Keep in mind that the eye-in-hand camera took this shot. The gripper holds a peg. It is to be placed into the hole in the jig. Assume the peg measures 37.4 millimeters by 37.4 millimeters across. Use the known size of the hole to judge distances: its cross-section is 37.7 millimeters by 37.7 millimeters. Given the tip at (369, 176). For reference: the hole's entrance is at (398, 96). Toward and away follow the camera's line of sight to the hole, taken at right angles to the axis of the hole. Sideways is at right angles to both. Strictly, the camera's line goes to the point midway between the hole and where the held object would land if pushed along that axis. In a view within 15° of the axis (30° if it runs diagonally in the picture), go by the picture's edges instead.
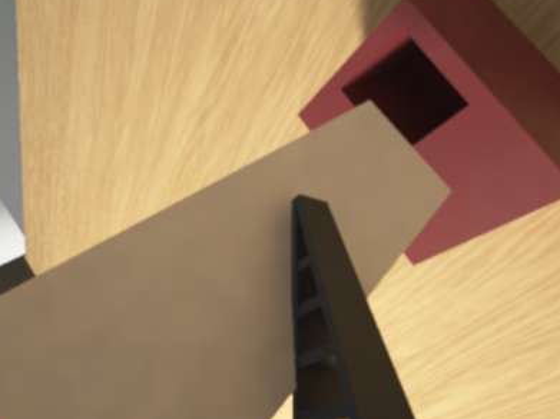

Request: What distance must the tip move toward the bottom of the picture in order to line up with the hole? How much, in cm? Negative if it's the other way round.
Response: -1.95

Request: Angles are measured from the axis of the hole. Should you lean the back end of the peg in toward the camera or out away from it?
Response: away

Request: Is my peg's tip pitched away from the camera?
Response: Yes.

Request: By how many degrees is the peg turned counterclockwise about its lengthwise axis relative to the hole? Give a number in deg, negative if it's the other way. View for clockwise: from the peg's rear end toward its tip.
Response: 2

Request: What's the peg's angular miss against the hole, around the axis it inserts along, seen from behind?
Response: 2 degrees counterclockwise

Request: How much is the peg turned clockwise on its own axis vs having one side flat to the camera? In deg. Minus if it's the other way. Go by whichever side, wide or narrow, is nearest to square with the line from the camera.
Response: 1

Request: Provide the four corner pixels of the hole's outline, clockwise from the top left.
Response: (401, 25), (469, 104), (395, 158), (340, 89)

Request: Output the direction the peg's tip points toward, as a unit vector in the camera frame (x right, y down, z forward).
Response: [0.62, -0.32, 0.71]

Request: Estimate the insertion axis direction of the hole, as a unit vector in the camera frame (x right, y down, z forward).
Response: [0.70, -0.35, 0.62]

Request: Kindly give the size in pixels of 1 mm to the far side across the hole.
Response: 2.3

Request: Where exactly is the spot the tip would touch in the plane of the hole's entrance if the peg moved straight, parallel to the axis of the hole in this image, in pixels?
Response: (419, 141)

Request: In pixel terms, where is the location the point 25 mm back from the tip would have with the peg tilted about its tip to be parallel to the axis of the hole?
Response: (326, 206)
